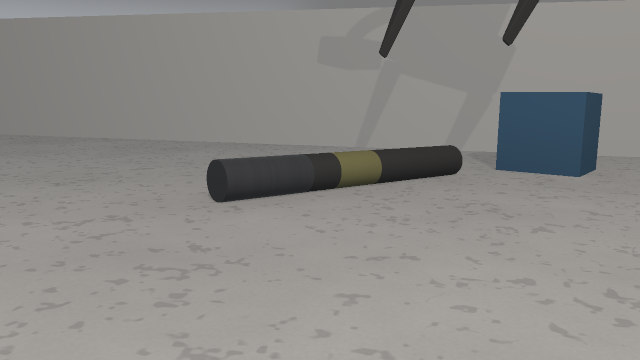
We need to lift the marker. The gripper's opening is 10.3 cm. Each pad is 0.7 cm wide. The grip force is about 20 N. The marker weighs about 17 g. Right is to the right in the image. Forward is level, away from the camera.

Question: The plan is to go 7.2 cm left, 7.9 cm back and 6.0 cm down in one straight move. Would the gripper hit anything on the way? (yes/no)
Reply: no
